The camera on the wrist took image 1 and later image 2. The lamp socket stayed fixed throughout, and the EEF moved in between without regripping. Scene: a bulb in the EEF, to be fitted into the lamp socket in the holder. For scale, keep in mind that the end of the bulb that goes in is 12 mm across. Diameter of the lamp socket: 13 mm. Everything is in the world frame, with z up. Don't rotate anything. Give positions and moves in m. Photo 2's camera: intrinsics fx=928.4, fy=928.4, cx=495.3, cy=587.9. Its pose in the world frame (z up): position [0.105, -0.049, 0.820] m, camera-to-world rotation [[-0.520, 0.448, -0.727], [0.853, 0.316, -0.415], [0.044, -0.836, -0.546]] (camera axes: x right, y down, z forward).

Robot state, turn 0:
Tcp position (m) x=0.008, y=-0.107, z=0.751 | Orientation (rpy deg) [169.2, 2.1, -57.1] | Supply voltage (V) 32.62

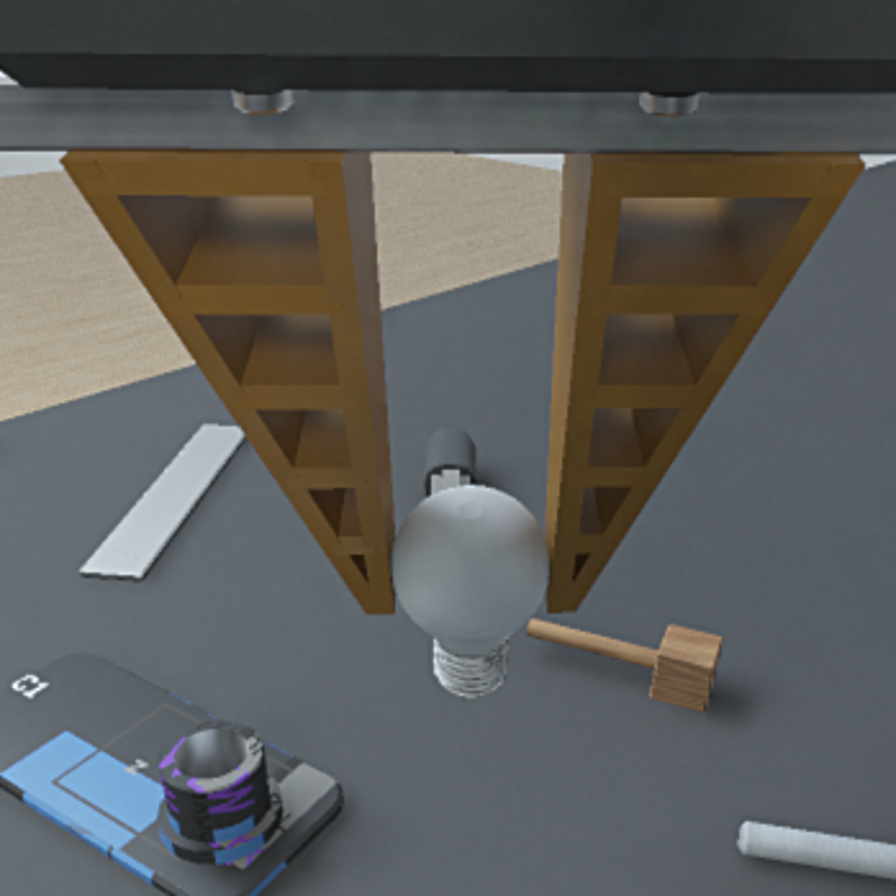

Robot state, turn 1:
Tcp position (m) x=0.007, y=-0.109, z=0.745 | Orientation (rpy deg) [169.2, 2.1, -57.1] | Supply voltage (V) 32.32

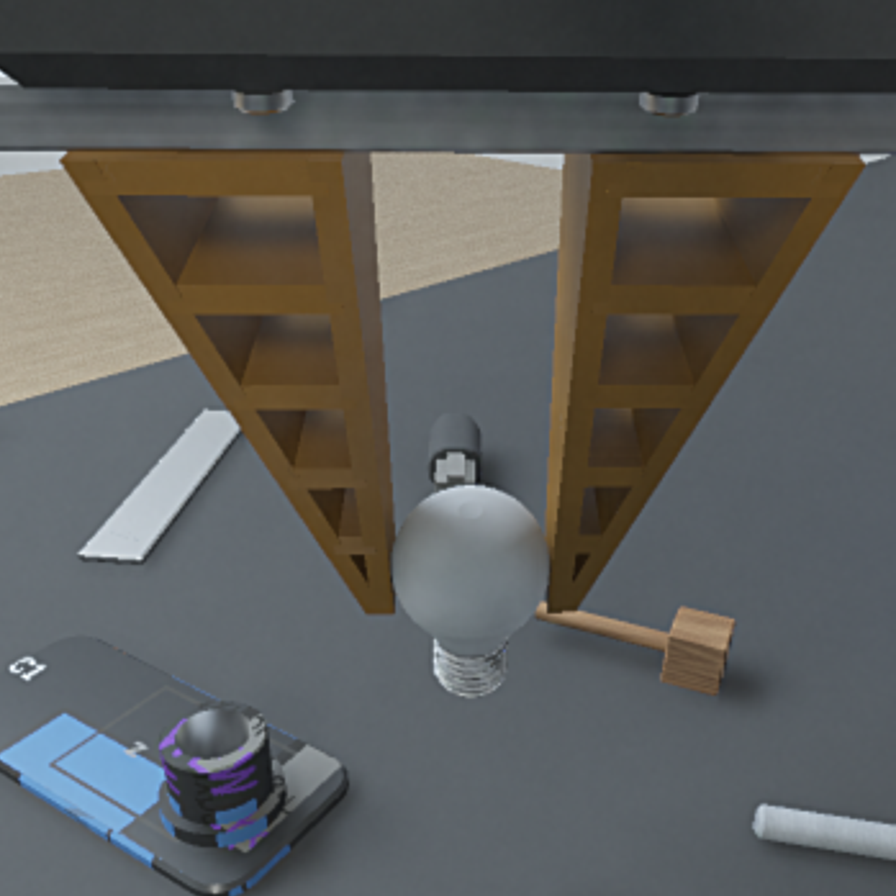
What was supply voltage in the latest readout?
32.32 V
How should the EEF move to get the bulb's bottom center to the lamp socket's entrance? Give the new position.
x=0.028, y=-0.148, z=0.727
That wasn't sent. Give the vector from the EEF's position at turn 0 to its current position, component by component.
x=-0.001, y=-0.002, z=-0.006
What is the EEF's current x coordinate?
0.007 m
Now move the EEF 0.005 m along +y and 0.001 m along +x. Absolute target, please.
x=0.008, y=-0.104, z=0.745
